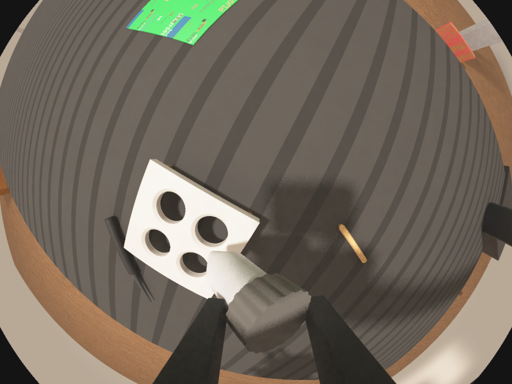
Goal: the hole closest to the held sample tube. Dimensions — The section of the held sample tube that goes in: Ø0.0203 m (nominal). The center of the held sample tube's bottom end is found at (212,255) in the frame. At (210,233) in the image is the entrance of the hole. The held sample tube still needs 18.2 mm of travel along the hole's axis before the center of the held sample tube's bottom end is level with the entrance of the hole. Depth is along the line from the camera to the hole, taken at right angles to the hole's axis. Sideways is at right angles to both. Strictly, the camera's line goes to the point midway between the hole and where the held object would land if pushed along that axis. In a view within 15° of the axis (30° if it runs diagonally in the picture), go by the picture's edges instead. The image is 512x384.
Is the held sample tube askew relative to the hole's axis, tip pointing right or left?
left
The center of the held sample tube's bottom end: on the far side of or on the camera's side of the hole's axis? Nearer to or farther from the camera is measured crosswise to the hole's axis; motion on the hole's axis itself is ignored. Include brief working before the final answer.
Tip at (212,255), hole at (210,233)
Gap along the axis ≈ 18.2 mm
Pushed straight in, it lands at (219,240)
Its miss has a component of 1.7 px away from the camera
Scale that way ≈ 1.44 px/mm
Offset = 1.7 / 1.44 = 1.2 mm
Final answer: far side
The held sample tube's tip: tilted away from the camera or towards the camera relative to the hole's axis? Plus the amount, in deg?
away, 19°
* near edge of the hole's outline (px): (217,219)
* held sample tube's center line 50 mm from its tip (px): (273,317)
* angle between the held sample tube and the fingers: 34°
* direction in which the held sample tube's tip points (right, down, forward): [-0.55, -0.12, 0.83]
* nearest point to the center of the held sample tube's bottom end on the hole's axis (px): (202,247)
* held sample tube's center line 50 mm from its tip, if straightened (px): (180,334)
